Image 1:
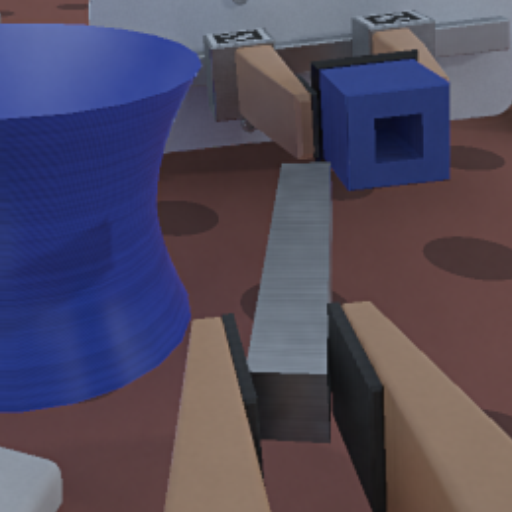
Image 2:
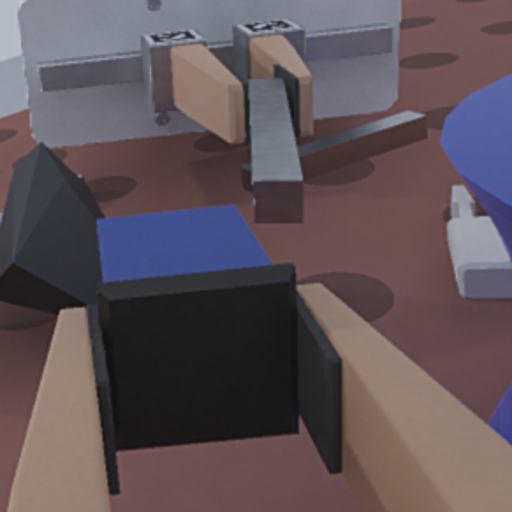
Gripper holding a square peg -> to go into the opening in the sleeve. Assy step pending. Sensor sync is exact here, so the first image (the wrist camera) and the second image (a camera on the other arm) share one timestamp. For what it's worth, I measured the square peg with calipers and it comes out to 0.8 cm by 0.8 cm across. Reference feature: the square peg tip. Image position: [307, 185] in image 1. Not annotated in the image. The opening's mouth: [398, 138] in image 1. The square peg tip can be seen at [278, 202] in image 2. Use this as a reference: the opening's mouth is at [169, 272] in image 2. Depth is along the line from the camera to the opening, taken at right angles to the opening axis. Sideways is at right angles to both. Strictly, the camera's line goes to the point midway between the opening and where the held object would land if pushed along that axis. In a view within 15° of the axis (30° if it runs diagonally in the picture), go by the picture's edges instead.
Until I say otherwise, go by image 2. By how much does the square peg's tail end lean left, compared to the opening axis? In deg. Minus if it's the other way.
-13.4
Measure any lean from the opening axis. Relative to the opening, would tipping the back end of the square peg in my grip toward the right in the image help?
No
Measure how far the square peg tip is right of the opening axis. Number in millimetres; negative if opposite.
20
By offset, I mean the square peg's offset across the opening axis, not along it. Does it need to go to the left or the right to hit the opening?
left
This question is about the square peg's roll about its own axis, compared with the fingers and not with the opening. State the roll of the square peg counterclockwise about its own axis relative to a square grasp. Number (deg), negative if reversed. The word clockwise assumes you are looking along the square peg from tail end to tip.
-0.2
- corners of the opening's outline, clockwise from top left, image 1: [374, 118], [422, 113], [423, 158], [375, 163]
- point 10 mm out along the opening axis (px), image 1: [416, 155]
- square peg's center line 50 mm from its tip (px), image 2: [268, 112]
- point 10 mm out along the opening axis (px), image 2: [159, 243]
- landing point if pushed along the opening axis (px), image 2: [318, 253]
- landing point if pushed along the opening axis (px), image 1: [284, 148]
